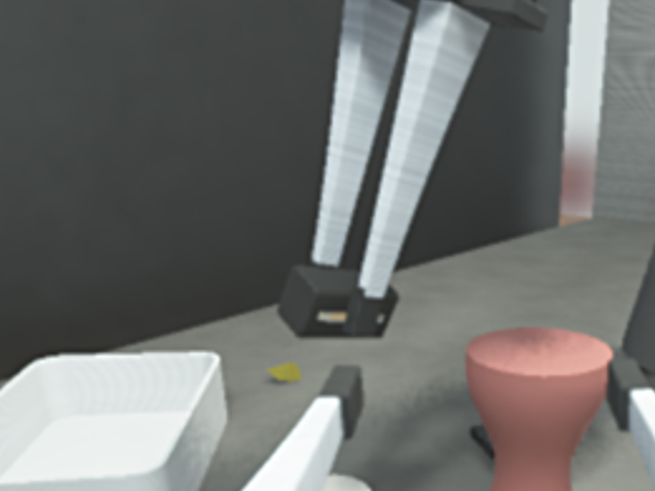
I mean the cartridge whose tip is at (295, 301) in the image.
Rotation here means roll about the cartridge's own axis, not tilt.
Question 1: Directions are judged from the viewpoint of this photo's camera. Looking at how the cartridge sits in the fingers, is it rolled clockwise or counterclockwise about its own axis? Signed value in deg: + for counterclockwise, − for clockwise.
-13
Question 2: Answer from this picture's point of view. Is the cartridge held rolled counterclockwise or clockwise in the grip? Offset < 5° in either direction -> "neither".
Clockwise
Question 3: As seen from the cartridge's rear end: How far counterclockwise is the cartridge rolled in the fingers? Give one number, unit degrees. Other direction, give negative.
13
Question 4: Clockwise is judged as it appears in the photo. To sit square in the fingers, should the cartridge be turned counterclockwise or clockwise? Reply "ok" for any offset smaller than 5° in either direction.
Counterclockwise
